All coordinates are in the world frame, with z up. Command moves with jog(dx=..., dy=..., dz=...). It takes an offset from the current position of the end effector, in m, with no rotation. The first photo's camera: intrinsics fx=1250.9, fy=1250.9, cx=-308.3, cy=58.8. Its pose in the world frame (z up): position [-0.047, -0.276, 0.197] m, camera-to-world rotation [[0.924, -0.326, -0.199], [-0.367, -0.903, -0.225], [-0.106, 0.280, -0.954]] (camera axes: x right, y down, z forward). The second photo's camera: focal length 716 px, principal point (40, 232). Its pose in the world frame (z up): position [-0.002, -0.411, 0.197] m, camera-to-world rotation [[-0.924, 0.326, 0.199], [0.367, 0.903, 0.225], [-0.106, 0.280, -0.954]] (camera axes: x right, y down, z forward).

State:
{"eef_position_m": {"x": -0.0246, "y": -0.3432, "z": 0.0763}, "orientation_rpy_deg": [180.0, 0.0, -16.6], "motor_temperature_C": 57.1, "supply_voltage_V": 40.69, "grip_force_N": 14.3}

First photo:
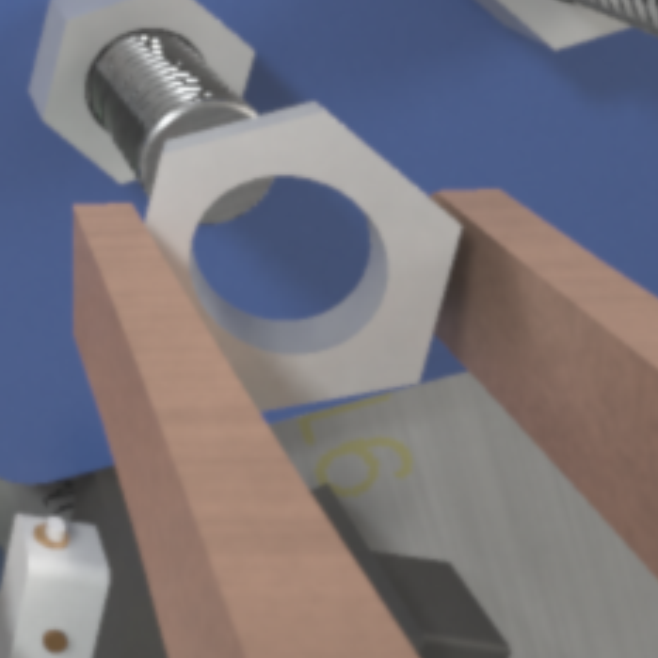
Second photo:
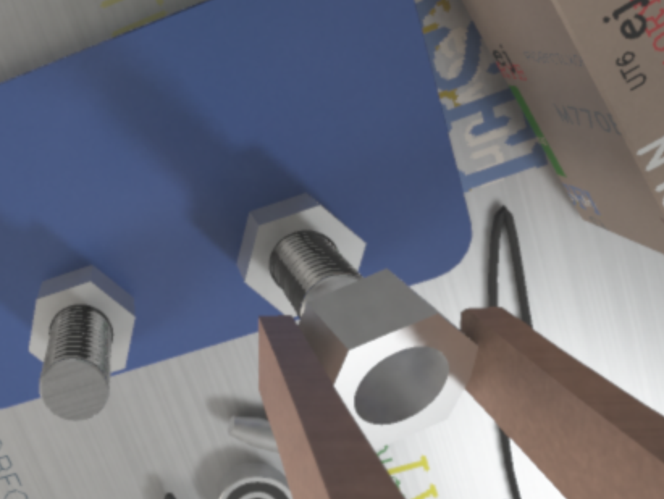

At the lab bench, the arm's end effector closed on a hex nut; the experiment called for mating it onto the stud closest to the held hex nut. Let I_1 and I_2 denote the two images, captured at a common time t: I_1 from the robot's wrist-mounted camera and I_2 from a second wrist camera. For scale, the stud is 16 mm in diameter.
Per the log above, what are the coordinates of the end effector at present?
{"x": -0.0246, "y": -0.3432, "z": 0.0763}
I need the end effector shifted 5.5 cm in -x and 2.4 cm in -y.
jog(dx=-0.0550, dy=-0.0240, dz=0.0000)
